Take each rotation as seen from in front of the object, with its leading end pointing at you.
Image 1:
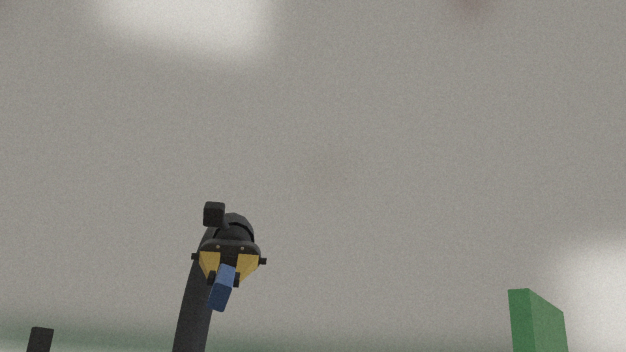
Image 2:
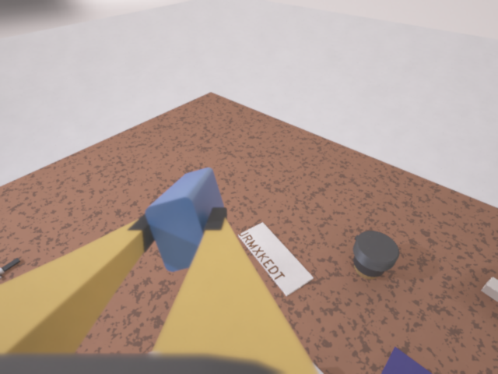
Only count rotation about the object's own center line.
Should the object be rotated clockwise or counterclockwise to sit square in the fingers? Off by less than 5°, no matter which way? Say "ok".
counterclockwise
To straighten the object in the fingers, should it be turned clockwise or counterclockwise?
counterclockwise
